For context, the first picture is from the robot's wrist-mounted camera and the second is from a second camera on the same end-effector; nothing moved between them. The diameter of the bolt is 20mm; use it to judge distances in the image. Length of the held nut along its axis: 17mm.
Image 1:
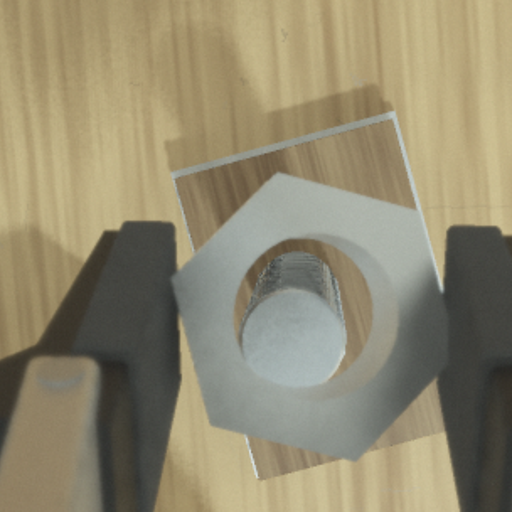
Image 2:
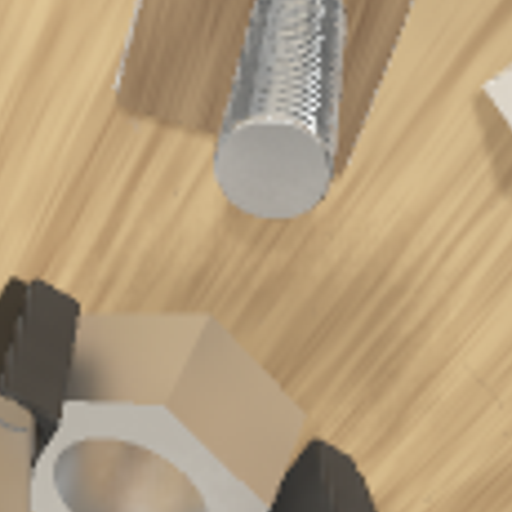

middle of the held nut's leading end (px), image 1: (299, 312)
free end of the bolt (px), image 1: (292, 342)
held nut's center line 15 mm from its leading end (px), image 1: (314, 316)
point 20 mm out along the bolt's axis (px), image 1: (289, 364)
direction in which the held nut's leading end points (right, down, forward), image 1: [-0.13, 0.06, 0.99]
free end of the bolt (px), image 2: (272, 171)
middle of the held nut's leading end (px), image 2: (175, 407)
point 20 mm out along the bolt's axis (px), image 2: (259, 240)
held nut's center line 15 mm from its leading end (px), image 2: (135, 487)
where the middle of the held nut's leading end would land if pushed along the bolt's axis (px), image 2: (220, 219)
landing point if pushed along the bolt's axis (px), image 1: (302, 271)
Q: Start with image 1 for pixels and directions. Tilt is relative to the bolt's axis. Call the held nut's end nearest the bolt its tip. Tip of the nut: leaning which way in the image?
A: Left
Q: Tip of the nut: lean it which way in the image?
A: Right
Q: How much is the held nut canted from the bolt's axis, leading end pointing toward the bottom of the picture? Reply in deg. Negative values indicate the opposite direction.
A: 7
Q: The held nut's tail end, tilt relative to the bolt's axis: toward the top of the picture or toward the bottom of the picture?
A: up
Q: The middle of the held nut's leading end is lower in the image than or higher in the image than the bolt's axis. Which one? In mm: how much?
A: higher, 13 mm
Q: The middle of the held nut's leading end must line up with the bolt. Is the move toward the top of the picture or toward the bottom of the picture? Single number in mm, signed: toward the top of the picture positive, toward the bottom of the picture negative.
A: -13
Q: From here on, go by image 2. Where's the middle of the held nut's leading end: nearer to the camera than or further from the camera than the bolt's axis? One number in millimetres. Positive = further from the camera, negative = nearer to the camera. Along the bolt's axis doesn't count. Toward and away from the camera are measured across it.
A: 11
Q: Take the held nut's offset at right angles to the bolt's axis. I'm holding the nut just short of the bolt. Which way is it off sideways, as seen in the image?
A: Left.
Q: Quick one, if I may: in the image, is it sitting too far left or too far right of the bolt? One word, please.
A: left
